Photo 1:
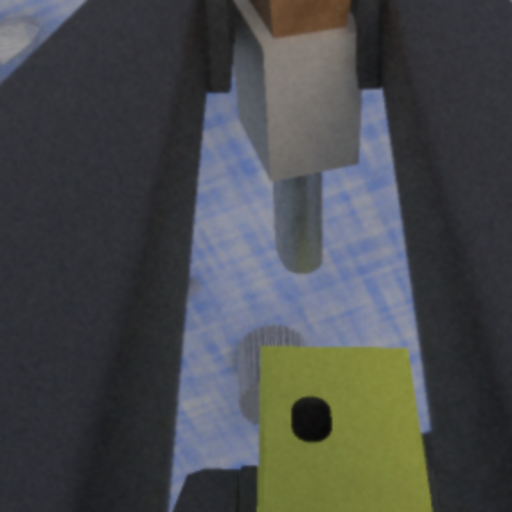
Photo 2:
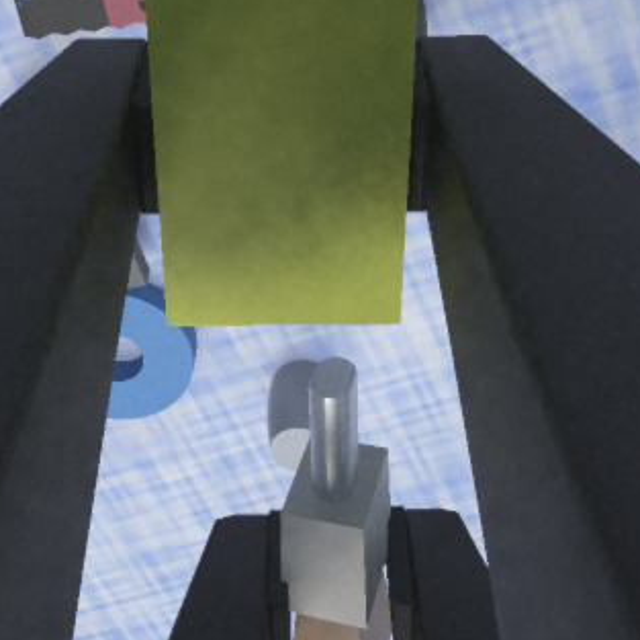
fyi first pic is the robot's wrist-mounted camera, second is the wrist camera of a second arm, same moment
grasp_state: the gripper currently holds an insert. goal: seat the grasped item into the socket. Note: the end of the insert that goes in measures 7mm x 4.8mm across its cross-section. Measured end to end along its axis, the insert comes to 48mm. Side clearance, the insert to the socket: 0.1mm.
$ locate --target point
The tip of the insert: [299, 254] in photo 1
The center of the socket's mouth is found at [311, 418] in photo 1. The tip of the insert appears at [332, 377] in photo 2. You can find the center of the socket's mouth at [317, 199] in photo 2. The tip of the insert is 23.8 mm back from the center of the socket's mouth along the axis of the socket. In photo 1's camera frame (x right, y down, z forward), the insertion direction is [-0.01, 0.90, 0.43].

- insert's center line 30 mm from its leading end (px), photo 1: [293, 17]
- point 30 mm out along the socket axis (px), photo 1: [317, 218]
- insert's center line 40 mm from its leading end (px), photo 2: [340, 623]
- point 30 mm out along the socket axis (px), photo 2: [315, 428]
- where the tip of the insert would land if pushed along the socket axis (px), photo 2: [336, 191]
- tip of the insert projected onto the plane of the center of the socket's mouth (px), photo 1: [295, 409]
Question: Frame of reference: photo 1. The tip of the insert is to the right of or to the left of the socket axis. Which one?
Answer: left
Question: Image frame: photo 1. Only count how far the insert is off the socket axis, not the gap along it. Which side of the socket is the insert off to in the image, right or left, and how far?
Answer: Left, 1.9 mm
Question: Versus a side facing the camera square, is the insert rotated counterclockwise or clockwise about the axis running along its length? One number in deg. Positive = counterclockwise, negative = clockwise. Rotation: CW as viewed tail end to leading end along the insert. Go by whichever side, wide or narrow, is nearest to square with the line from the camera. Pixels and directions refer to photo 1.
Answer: +17
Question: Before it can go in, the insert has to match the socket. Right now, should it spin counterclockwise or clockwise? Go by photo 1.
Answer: clockwise
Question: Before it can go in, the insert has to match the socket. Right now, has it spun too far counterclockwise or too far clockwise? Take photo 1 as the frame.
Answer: counterclockwise
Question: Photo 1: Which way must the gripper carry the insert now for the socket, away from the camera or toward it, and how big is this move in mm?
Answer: Toward the camera, 1.3 mm.
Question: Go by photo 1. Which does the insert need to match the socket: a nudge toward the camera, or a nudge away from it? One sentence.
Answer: It needs a nudge toward the camera.
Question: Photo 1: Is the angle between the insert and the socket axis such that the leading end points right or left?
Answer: right
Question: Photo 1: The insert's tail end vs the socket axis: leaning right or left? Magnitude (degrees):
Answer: left, 2 degrees
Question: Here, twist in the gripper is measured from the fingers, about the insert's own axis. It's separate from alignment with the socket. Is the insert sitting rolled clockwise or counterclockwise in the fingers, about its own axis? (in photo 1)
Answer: counterclockwise
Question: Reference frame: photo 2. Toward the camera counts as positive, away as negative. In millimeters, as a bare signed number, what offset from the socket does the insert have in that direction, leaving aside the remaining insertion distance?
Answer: -1.5
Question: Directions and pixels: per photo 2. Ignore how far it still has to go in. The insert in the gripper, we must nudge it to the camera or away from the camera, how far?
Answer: To the camera, 1.5 mm.
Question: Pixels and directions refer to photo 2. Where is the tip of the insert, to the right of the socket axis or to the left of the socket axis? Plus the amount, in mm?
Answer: right, 1.8 mm
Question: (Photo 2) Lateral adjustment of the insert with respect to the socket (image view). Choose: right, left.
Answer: Left
